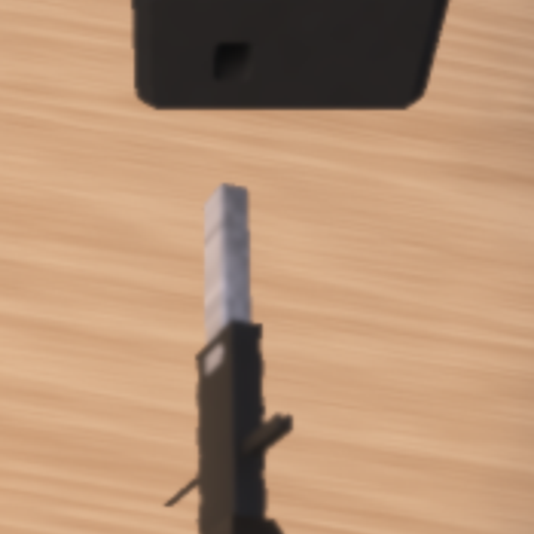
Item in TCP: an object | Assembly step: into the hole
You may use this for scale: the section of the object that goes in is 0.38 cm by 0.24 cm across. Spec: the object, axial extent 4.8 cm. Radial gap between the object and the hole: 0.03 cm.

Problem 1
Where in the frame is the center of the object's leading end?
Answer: (225, 197)
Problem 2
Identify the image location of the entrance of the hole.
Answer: (233, 62)
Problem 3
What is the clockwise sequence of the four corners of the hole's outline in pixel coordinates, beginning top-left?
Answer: (214, 42), (254, 42), (251, 81), (213, 81)
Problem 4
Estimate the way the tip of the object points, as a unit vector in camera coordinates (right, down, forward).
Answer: [0.00, -0.96, 0.29]
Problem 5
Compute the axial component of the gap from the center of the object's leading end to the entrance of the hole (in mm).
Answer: 9.4 mm
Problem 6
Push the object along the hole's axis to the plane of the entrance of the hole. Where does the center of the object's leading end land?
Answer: (225, 94)
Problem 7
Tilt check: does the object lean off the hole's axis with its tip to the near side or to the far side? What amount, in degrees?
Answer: near side, 4°
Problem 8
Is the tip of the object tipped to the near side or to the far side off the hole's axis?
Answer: near side
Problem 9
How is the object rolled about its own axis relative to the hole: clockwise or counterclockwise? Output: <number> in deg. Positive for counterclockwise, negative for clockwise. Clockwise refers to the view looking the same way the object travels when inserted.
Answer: -21
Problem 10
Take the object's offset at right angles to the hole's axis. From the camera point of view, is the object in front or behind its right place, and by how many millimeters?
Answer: Behind, 3.7 mm
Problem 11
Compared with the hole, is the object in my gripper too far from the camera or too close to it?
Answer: It's too far from the camera.
